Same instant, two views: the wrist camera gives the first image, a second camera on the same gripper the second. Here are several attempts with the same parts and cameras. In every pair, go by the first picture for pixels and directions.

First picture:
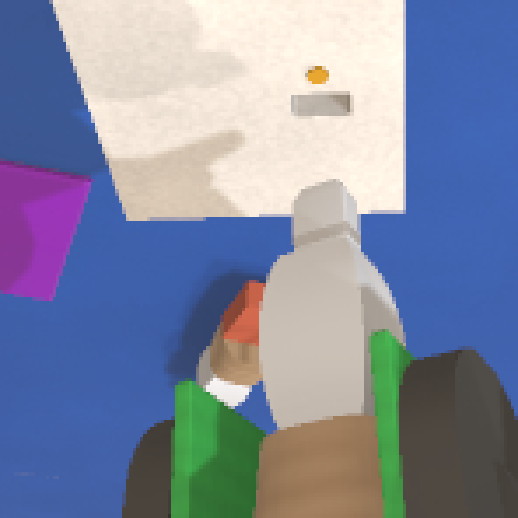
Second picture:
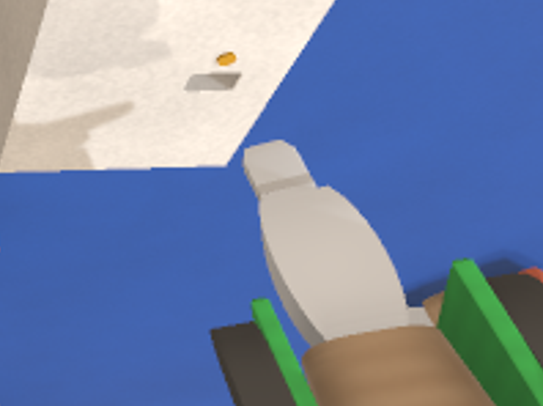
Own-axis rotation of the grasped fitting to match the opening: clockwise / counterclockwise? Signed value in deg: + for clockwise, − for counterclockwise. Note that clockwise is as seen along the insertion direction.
+23
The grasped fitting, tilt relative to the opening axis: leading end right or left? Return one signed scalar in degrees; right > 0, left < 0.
-3
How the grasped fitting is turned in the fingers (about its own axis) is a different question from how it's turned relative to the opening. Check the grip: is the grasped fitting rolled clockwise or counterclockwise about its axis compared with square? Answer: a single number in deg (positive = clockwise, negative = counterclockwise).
0
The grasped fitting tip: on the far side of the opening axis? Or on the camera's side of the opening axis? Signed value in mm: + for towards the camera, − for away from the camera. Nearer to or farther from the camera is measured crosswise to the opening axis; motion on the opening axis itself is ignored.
+3

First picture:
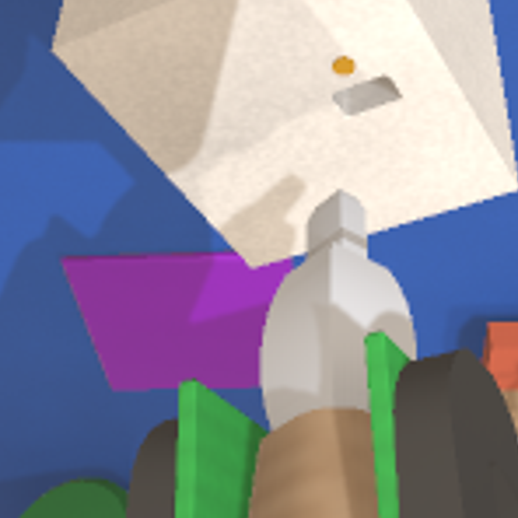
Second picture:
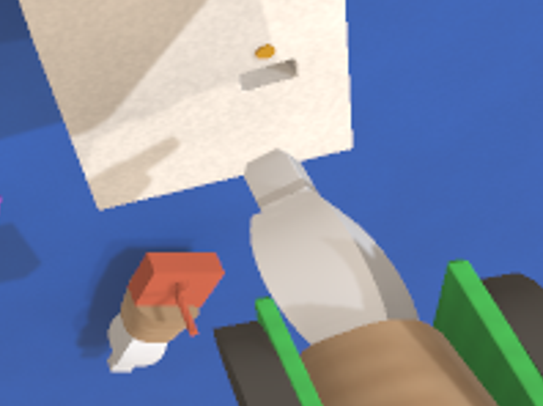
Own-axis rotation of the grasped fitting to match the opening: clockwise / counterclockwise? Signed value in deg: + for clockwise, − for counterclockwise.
+24
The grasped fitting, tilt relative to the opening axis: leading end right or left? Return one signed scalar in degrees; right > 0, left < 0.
0
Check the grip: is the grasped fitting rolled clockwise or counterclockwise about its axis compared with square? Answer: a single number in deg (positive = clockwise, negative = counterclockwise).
-24
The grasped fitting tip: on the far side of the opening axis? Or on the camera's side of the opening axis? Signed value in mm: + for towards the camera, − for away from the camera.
-3

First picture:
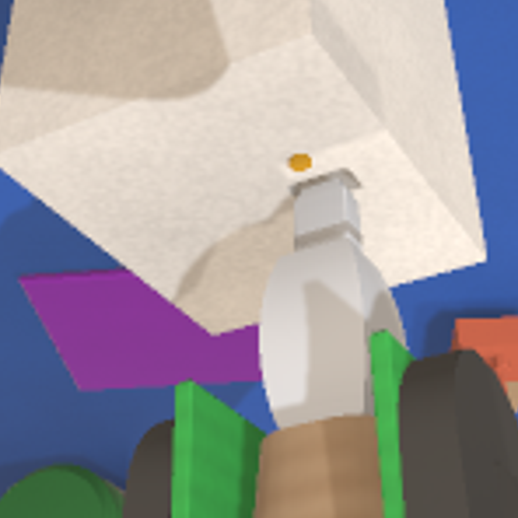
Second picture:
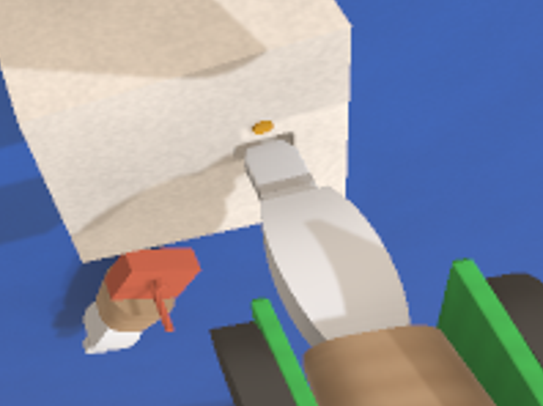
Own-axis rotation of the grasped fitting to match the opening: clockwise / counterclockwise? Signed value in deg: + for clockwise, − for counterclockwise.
0
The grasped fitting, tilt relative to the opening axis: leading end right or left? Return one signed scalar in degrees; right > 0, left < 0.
0
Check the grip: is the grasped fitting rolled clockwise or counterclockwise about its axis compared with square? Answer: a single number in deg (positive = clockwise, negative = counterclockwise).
0
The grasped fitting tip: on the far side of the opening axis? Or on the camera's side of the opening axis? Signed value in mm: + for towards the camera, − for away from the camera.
0

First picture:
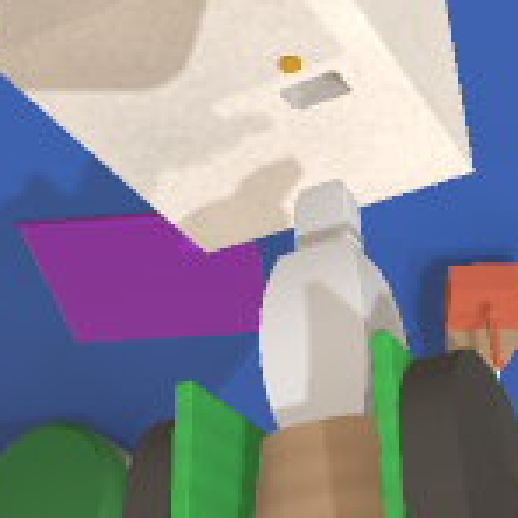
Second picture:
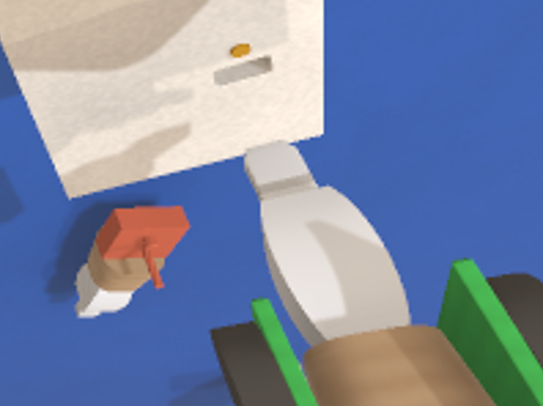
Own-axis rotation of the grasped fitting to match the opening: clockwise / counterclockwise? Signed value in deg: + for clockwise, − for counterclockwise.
0
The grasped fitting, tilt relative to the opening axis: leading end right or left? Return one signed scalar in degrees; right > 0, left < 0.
0
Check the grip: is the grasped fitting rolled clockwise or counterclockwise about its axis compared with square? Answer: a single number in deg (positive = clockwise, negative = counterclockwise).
0
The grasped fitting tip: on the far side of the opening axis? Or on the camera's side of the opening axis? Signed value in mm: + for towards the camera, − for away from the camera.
-3

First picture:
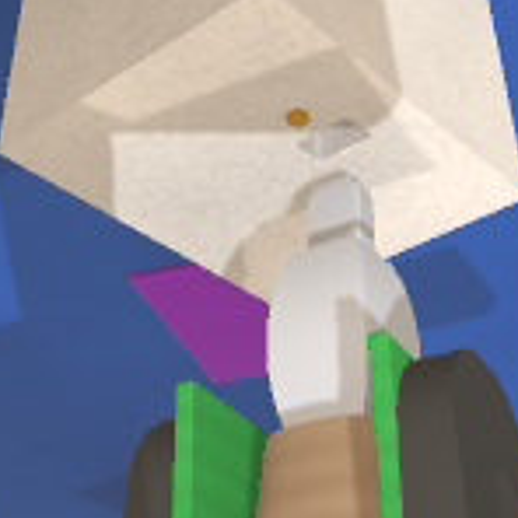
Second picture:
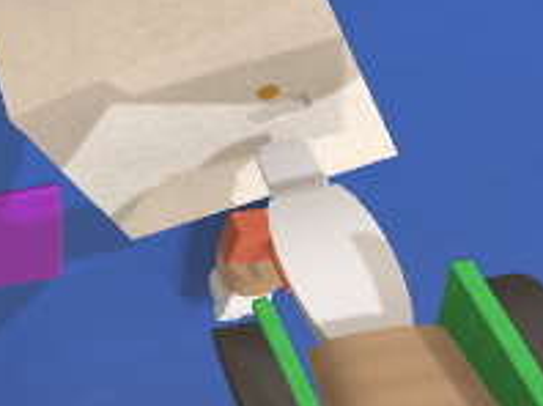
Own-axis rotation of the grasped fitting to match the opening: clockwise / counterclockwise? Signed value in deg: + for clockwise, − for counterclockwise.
-6
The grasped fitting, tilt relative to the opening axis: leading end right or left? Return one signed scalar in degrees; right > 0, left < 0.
+2
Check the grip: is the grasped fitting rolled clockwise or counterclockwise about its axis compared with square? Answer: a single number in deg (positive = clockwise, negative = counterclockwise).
-6
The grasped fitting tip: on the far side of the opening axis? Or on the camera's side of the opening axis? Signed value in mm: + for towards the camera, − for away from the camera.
-3

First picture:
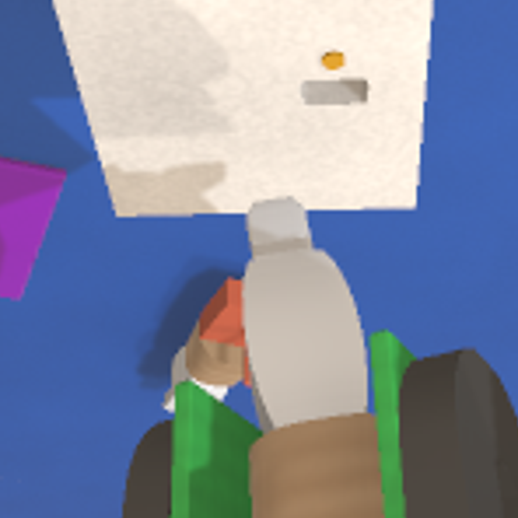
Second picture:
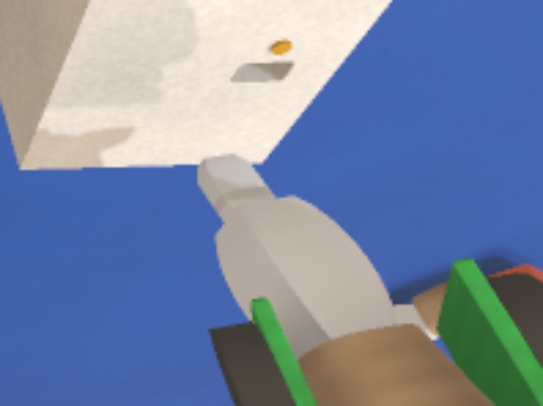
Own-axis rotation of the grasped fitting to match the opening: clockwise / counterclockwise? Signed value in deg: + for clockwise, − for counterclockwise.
-1
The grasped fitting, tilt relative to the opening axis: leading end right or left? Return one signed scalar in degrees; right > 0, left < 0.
-9
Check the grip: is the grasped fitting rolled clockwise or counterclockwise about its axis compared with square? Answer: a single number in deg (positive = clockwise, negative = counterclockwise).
+26
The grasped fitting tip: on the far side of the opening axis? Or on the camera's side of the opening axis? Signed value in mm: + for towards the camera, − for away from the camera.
-6
